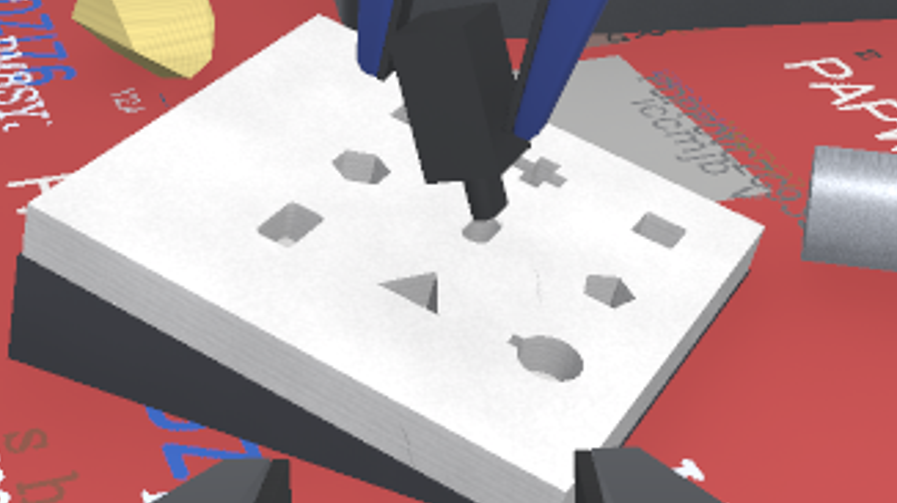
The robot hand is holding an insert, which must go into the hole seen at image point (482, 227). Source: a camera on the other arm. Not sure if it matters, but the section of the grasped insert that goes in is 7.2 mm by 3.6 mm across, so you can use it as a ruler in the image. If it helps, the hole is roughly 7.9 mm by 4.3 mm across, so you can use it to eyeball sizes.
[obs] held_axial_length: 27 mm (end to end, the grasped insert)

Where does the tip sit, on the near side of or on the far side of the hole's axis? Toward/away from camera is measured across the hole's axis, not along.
Near side

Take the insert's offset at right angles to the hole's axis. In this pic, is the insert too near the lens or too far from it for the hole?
Too near

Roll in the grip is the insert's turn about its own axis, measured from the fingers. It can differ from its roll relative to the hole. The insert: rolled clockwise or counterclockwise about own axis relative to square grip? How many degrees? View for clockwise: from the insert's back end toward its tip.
Clockwise, 3°

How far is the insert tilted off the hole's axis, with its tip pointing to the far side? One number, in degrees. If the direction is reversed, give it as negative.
-14

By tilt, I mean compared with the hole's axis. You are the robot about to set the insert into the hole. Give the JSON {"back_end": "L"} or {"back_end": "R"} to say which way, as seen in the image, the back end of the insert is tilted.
{"back_end": "L"}

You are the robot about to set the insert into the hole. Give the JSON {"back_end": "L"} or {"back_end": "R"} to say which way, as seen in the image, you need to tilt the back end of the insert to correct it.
{"back_end": "R"}

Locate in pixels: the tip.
(490, 212)

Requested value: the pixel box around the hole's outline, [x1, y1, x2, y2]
[462, 213, 500, 241]

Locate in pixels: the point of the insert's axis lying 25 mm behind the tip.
(445, 32)

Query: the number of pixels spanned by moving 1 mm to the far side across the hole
3.7

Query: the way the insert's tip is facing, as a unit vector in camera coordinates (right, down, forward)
[0.24, 0.92, 0.32]

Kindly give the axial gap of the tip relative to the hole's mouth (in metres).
0.0204 m

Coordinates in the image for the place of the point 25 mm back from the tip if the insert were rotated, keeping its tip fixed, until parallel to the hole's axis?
(536, 52)

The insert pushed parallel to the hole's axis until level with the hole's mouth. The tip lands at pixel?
(457, 328)

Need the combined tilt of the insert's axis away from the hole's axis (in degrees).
32°
